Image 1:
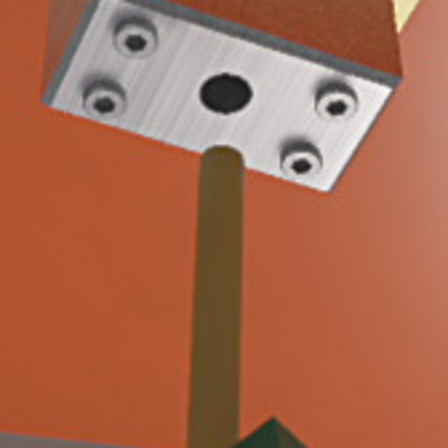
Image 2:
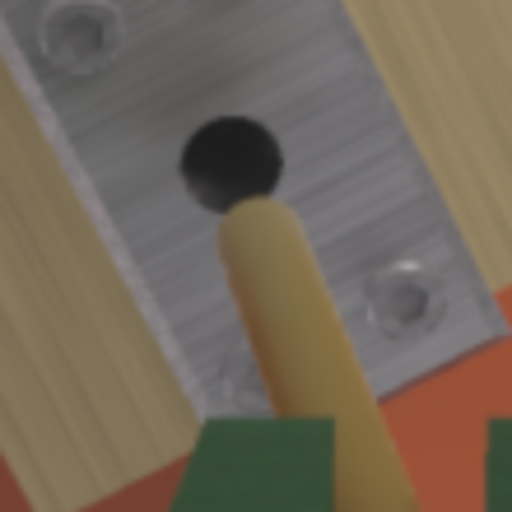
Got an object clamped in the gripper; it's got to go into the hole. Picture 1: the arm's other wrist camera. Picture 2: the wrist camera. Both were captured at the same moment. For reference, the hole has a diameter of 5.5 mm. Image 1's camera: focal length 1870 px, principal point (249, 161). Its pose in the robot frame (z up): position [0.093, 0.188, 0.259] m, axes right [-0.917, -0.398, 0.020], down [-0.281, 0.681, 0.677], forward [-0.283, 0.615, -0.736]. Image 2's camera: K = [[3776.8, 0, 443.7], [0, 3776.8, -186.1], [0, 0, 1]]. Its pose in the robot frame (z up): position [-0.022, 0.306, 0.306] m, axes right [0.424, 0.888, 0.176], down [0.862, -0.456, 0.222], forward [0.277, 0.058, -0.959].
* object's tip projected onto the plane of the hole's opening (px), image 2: (234, 175)
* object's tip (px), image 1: (221, 160)
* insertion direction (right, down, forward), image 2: [-0.18, -0.22, 0.96]
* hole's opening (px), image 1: (225, 94)
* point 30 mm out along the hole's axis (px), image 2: (312, 372)
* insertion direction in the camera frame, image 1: [-0.02, -0.68, 0.74]
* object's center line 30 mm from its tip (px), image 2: (357, 492)
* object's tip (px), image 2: (258, 238)
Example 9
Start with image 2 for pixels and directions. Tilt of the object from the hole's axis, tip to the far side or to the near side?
near side
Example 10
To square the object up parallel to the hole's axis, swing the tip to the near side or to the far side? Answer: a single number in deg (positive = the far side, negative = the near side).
+2
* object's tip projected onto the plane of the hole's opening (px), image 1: (220, 91)
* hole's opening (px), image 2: (231, 165)
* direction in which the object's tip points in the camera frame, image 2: [-0.19, -0.25, 0.95]
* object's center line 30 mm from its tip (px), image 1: (214, 399)
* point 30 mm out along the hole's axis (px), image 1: (229, 317)
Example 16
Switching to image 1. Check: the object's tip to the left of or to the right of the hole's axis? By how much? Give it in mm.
left, 0.5 mm
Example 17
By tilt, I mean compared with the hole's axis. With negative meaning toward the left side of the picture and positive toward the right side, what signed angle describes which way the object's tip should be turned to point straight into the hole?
-2°
